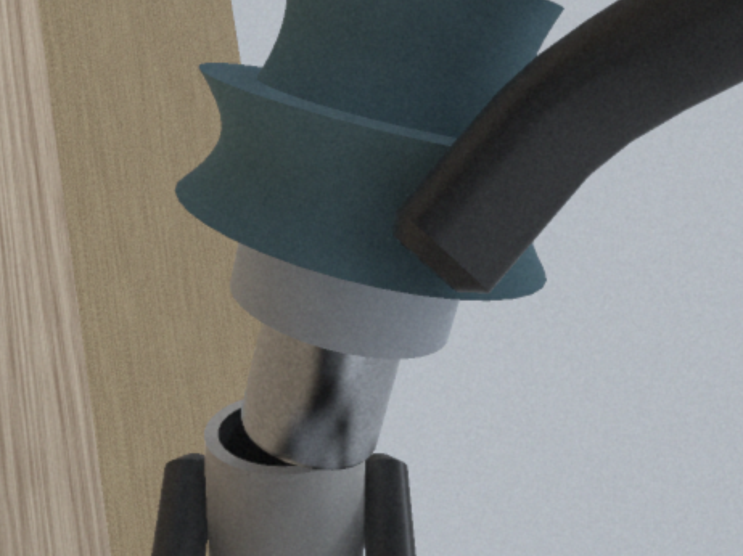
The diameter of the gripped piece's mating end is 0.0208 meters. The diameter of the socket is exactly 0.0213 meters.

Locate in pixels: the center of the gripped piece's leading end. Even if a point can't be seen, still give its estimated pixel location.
(307, 429)
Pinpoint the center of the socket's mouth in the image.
(284, 429)
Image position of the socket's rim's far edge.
(285, 398)
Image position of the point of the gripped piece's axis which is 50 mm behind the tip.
(390, 102)
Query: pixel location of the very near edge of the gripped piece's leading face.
(308, 468)
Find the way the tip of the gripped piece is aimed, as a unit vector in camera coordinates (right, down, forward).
[-0.22, 0.95, 0.23]
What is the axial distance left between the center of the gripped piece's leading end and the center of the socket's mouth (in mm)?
3.8 mm
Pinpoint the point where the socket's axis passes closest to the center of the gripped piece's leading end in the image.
(284, 407)
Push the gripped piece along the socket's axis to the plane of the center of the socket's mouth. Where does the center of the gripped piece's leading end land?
(308, 452)
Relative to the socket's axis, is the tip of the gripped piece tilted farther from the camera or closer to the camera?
Farther
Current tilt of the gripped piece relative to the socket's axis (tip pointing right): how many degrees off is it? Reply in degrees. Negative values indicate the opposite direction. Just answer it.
-13
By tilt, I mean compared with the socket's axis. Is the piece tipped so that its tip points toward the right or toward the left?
Its tip points toward the left.
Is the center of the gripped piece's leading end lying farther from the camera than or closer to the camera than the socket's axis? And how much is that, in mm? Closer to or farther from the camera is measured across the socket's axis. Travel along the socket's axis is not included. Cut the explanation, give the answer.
Closer, 7.0 mm
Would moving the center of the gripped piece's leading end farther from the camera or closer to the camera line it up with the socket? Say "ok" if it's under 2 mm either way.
Farther
